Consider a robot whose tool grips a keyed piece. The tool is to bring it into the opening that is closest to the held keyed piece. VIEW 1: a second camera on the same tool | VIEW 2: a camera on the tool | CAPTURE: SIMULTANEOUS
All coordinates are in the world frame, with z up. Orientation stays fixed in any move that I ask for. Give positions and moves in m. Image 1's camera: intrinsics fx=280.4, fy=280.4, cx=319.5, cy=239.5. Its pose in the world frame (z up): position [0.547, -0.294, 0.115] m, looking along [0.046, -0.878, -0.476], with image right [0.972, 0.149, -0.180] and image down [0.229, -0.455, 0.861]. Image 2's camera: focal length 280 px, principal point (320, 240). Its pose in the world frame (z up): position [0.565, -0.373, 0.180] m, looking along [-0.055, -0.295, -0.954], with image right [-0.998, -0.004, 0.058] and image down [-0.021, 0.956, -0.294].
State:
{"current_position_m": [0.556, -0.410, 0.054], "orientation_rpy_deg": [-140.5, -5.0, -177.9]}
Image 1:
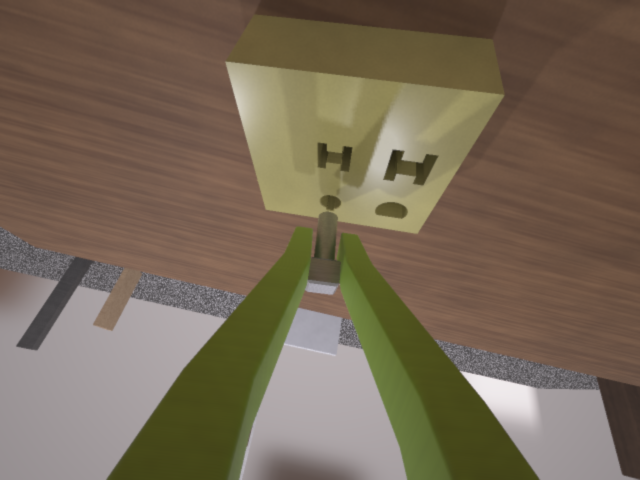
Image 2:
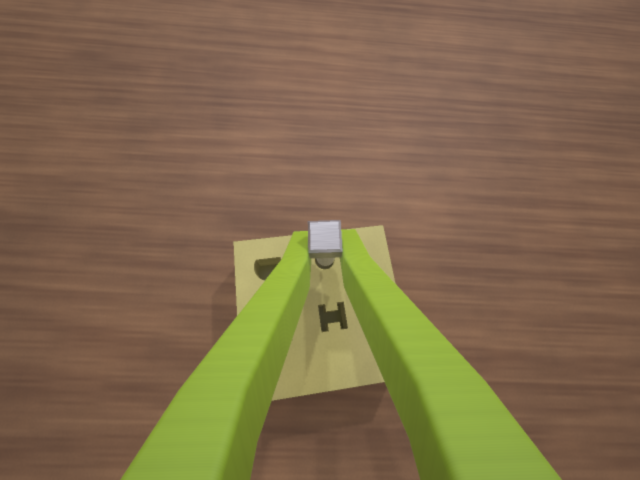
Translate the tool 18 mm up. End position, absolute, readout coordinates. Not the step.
[0.556, -0.410, 0.072]

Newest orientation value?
[-140.5, -5.0, -177.9]

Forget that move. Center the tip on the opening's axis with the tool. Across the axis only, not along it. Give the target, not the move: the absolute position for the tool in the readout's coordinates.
[0.556, -0.411, 0.054]
